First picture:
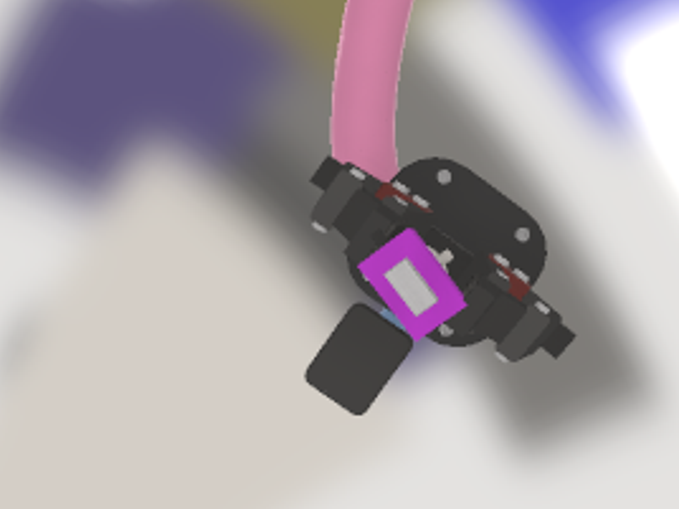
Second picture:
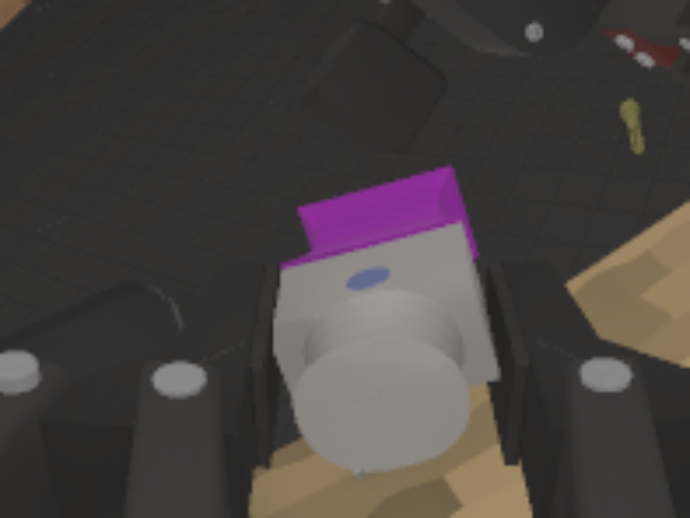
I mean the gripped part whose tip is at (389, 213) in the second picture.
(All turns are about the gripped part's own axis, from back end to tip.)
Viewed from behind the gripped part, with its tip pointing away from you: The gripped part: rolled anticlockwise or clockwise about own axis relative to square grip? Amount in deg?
anticlockwise, 17 degrees
